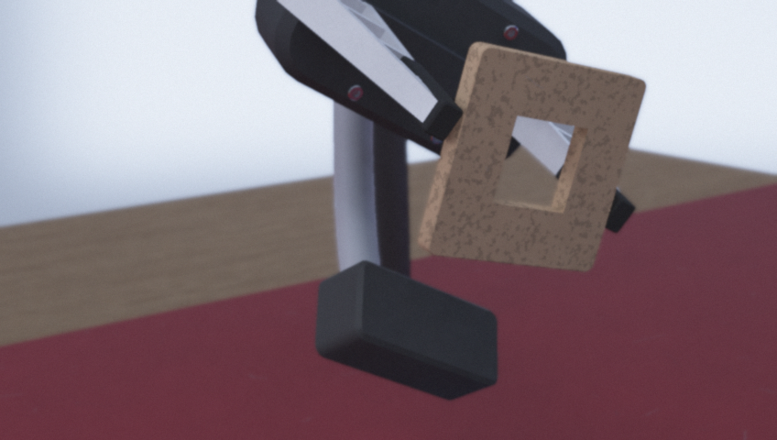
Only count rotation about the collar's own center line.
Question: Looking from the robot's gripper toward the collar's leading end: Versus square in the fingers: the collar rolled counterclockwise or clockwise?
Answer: clockwise

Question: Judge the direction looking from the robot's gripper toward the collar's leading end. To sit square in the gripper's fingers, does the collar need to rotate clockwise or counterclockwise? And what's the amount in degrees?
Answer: counterclockwise, 15 degrees

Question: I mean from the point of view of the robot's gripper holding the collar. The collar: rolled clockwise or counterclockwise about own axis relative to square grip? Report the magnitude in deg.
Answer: clockwise, 15 degrees

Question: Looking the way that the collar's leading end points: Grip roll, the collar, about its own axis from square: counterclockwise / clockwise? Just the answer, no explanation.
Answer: clockwise
